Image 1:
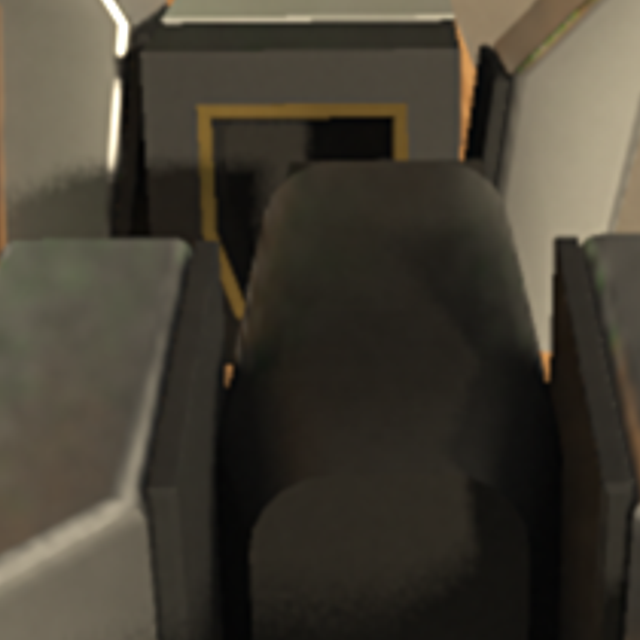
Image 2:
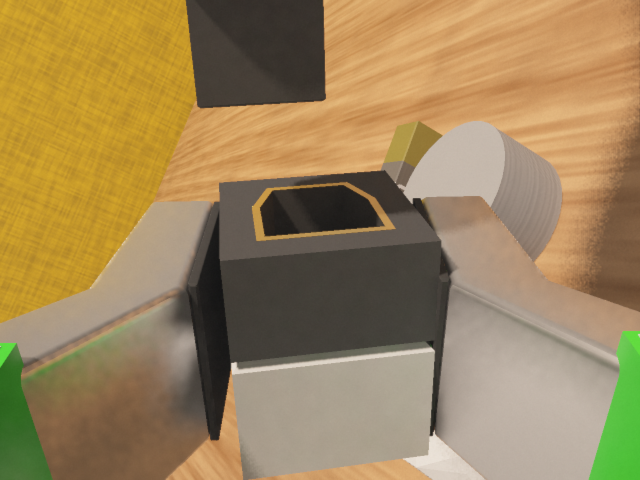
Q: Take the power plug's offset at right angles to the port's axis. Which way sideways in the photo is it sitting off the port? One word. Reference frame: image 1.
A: right

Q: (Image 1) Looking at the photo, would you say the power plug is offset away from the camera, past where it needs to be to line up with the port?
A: No

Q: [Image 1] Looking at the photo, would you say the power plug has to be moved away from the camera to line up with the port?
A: Yes

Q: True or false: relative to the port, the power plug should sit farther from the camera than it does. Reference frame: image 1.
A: True
